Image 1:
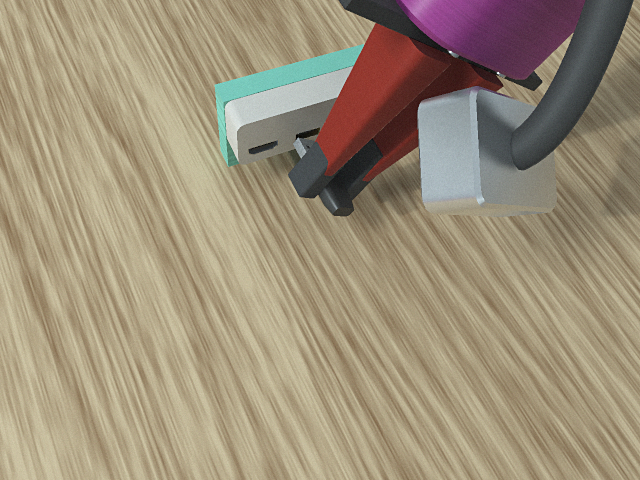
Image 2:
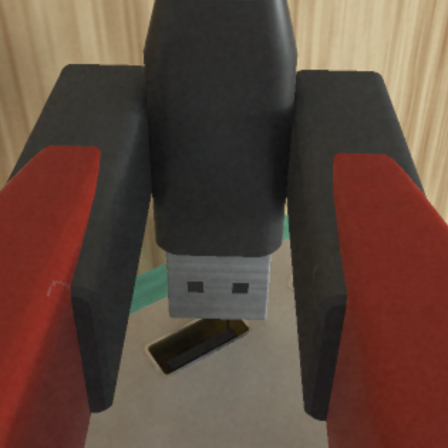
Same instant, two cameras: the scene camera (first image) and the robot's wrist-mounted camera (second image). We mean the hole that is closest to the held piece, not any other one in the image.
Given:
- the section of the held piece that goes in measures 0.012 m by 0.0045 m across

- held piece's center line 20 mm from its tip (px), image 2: [219, 180]
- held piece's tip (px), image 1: [304, 142]
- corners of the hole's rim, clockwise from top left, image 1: [296, 134], [320, 127], [319, 133], [295, 141]
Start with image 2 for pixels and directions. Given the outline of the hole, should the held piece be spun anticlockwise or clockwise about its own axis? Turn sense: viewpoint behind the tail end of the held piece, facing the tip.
anticlockwise
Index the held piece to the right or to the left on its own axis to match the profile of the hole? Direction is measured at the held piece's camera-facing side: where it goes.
right
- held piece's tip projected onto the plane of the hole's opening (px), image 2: [218, 324]
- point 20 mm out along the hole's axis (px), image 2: [197, 218]
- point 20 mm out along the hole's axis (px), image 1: [325, 165]
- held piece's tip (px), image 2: [218, 305]
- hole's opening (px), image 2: [199, 338]
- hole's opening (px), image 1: [307, 134]
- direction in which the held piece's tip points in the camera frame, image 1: [-0.42, -0.80, 0.43]
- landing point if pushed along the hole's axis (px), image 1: [301, 136]
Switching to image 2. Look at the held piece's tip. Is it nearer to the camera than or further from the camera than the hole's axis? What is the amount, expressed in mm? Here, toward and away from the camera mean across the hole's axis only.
further, 2 mm
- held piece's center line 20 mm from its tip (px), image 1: [322, 174]
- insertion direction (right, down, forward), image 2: [-0.01, 0.83, 0.55]
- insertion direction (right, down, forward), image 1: [-0.42, -0.80, 0.43]
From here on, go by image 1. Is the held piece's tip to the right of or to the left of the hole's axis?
left
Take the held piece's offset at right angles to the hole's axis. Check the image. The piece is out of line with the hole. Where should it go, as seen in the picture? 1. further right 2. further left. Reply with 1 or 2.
1
